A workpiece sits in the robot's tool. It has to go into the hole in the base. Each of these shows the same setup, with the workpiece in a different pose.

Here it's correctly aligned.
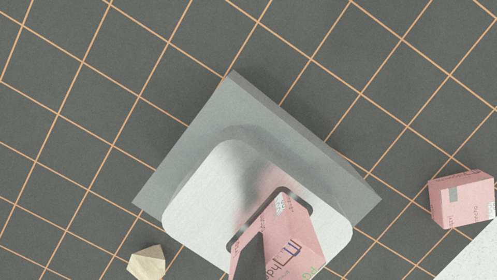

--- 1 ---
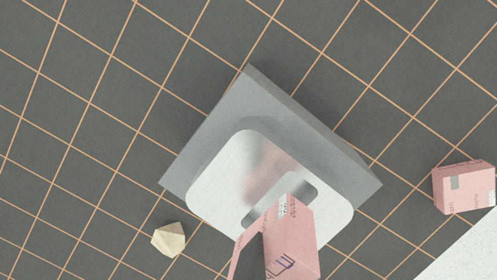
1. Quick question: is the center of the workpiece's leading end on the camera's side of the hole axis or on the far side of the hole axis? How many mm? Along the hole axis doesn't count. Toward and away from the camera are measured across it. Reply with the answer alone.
Camera's side, 4.3 mm

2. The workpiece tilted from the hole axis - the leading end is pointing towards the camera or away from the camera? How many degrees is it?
Towards, 5°

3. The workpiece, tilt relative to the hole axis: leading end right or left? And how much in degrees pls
Right, 5°

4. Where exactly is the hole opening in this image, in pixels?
(278, 208)

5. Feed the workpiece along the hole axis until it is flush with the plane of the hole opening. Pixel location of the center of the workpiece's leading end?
(271, 203)

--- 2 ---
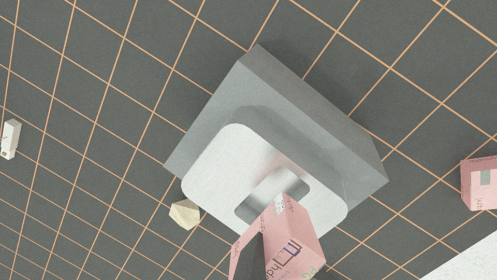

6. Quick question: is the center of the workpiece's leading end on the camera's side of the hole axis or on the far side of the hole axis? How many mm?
Far side, 0.3 mm

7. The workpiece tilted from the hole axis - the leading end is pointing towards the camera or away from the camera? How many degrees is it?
Away, 11°

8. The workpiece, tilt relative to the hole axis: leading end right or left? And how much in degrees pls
Left, 10°

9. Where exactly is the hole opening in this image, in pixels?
(270, 201)

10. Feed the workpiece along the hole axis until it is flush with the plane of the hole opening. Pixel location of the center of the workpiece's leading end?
(273, 202)

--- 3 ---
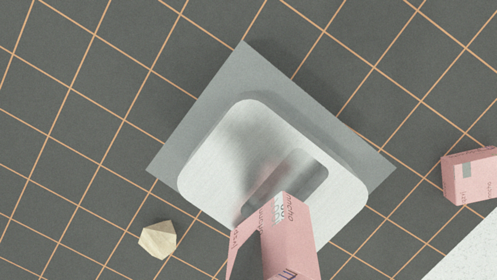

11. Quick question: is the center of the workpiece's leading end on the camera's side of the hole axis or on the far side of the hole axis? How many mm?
Far side, 11.4 mm

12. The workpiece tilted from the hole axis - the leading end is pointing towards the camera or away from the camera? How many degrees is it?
Towards, 18°

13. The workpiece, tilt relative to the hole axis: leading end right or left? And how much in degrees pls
Right, 4°

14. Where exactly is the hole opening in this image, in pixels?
(283, 192)

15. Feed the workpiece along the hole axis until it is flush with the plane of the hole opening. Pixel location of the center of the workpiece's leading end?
(267, 212)

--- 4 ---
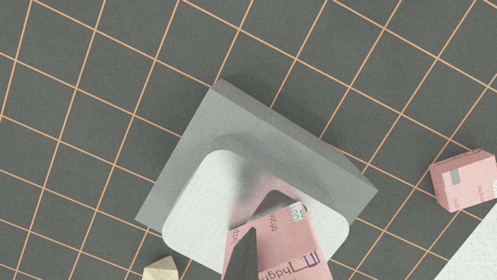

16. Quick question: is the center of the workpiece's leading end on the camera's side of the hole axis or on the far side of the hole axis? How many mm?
Camera's side, 3.2 mm

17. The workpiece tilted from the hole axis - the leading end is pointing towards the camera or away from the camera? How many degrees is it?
0°

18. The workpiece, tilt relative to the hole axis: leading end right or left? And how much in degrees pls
0°

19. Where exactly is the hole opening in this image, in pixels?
(266, 232)

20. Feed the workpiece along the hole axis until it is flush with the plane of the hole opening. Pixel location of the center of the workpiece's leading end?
(269, 227)
